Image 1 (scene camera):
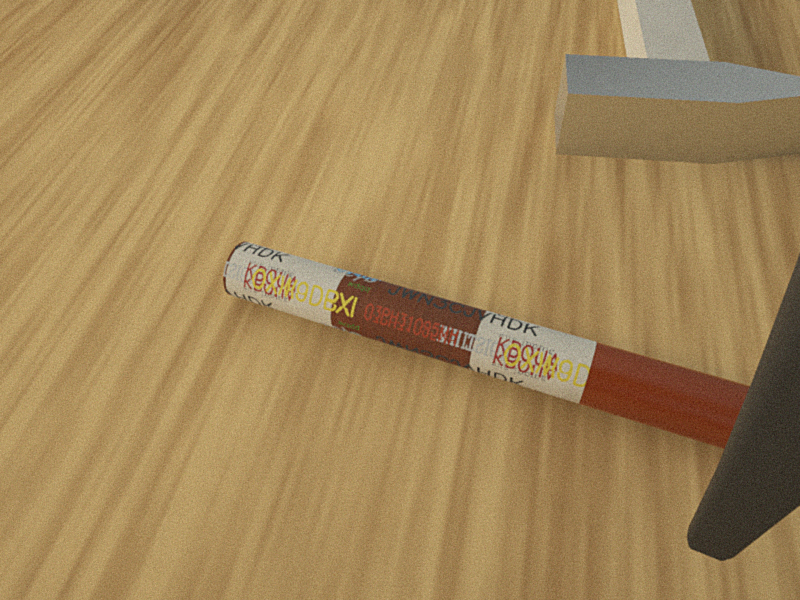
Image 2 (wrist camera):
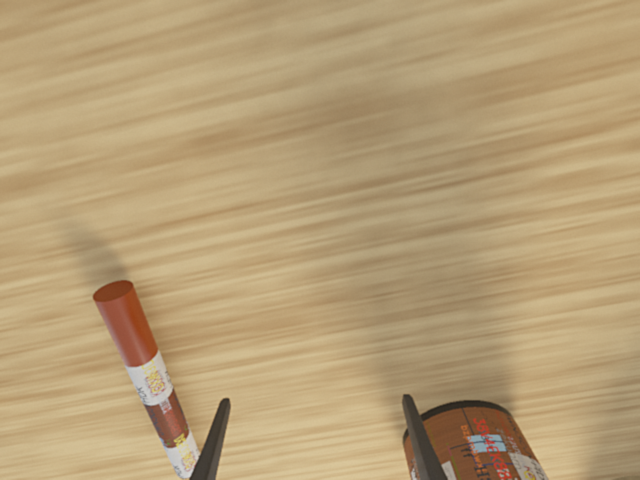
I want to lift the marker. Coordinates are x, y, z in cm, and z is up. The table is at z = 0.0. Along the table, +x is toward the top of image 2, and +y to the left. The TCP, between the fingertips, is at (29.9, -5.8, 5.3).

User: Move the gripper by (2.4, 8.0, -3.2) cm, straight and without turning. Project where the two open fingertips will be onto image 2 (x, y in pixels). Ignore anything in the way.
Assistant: (39, 295) and (192, 293)

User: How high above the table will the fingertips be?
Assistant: 2.1 cm

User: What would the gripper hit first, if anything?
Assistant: Nothing

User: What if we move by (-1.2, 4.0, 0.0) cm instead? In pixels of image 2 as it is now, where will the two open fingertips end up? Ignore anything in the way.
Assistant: (125, 426) and (290, 422)

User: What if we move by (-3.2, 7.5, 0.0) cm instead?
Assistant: (51, 459) and (206, 455)

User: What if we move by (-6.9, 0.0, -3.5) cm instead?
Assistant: (260, 426) and (371, 423)
